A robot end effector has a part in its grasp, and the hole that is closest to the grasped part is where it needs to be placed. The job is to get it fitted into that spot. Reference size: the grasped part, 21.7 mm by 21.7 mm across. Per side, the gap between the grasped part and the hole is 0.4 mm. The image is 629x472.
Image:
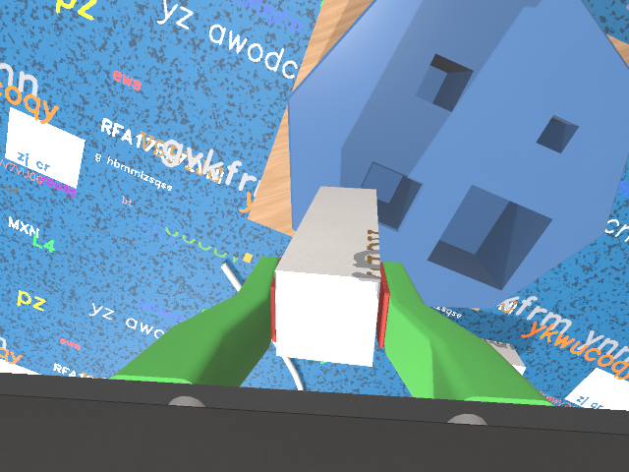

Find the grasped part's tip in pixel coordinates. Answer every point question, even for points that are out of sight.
[346, 213]

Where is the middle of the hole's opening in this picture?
[386, 198]

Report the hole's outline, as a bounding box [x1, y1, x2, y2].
[351, 163, 422, 230]

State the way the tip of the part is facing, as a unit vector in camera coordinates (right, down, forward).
[0.14, -0.36, 0.92]

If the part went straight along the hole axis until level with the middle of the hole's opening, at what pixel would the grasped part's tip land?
[346, 204]

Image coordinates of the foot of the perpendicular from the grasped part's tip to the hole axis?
[389, 207]

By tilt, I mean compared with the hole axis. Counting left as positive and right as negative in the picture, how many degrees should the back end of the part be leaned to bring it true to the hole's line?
-3°

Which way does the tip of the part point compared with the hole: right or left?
Right

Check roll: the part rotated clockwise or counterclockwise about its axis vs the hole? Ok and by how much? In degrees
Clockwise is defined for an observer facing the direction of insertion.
Counterclockwise, 21°

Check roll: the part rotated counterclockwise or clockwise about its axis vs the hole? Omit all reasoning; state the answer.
Counterclockwise

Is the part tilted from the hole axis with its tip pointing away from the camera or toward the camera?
Away

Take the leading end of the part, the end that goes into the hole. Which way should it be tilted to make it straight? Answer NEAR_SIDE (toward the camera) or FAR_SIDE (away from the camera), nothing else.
NEAR_SIDE

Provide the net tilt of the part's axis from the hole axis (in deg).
4°
